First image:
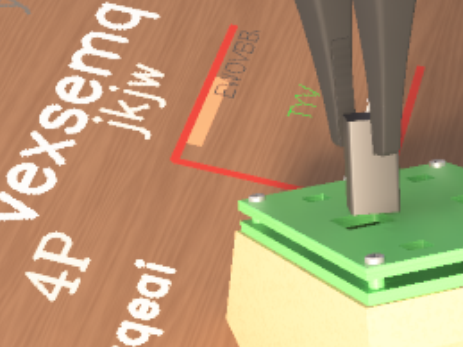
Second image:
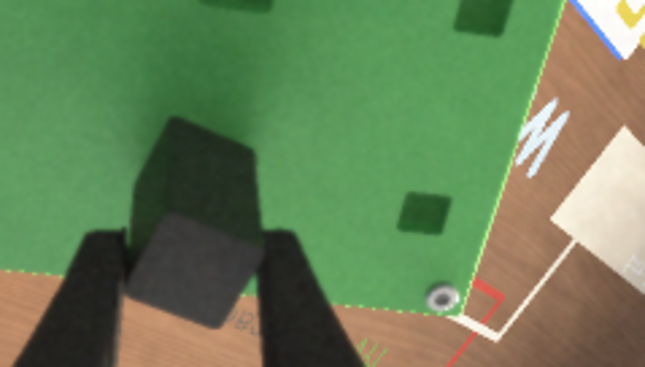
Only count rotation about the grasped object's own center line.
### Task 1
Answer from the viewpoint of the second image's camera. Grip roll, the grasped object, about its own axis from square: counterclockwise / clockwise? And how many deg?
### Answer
Clockwise, 25.5°
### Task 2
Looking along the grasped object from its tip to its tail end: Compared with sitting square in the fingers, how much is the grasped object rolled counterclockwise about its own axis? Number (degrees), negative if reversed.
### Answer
25.5
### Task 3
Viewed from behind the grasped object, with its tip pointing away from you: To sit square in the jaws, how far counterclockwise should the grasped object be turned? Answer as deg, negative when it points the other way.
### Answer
25.5
